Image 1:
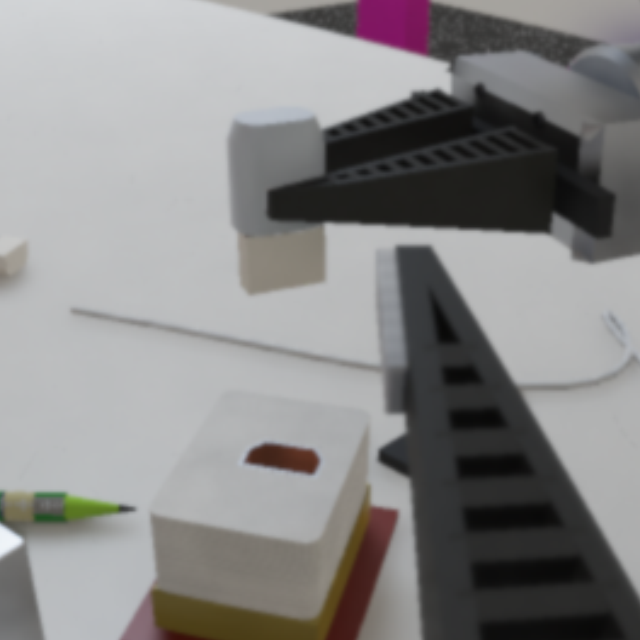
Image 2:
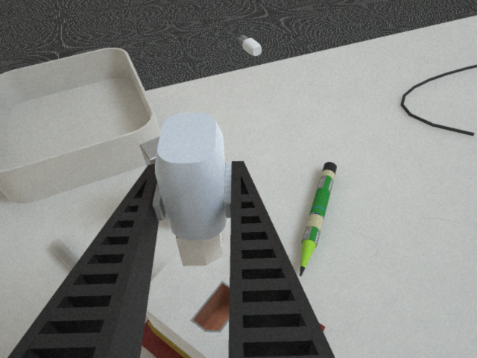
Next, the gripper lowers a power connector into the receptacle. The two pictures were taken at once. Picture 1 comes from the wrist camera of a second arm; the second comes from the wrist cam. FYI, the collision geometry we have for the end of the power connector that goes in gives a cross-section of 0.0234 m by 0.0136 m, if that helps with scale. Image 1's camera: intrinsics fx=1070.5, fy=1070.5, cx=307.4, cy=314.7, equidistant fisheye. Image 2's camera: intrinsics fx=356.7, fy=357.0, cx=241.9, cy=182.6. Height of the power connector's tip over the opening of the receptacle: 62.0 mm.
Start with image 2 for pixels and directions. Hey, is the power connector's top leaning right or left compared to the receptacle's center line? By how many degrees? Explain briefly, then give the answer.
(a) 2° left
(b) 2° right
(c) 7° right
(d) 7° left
Leading end at [204, 238]
30 mm back along its center line: [195, 183]
If it were straight, that would be at [191, 184]
The difference has a component of 3.7 px right
At about 3.22 px/mm, that's 3.7 / 3.22 = 1.1 mm
Its top leans asin(1.1 / 30) = 2° that way, so its leading end points left
So: b
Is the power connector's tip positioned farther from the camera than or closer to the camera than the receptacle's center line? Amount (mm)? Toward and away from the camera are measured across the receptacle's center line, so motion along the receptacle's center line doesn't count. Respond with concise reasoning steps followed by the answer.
Image 2: leading end at [204, 238], receptacle at [218, 308]
Image 1: leading end at [279, 280], receptacle at [284, 457]
Let g be the gap along the axis, d the offset away from image 2's camera, and s the offset to the right in image 2
s ≈ 0.7 mm
In image 2 it looks 25.5 mm out along the axis: 0.4 g + 0.92 d = 25.5
In image 1 it looks 50.9 mm out along the axis: 0.82 g - 0.32 d + 0.47 s = 50.9
Solving: g = 62.0 mm, d = 0.8 mm
So: Farther, 0.8 mm
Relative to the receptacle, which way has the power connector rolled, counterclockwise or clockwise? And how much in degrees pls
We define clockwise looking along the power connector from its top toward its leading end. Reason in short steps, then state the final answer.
Across its leading end, its midline runs from [186, 238] to [222, 237]
Matched to the receptacle, that would run from [190, 229] to [218, 247]
So it's rolled about 37° counterclockwise
So: Counterclockwise, 37°
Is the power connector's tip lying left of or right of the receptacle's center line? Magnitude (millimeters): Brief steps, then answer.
Leading end at [204, 238], receptacle at [218, 308]
Gap along the axis ≈ 62.0 mm
Pushed straight in, it lands at [220, 307]
Its miss has a component of 1.5 px right
Scale that way ≈ 2.01 px/mm
Offset = 1.5 / 2.01 = 0.7 mm
So: Right, 0.7 mm
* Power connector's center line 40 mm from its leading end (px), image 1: [275, 147]
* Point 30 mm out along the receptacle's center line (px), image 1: [283, 376]
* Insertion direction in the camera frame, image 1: [-0.01, 0.89, 0.46]
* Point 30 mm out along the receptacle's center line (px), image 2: [212, 280]
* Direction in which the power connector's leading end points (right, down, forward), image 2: [0.01, 0.68, 0.73]
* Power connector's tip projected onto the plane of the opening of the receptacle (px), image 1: [281, 457]
